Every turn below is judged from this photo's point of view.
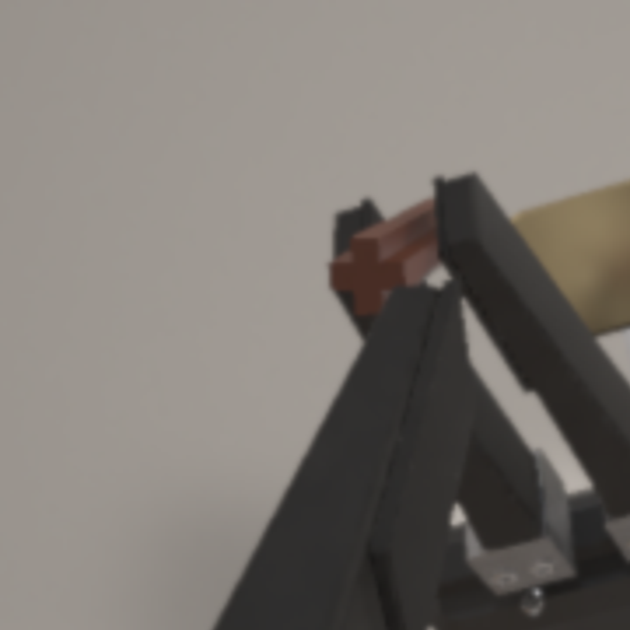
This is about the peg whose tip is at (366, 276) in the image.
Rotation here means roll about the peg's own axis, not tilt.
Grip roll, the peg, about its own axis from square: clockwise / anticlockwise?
clockwise
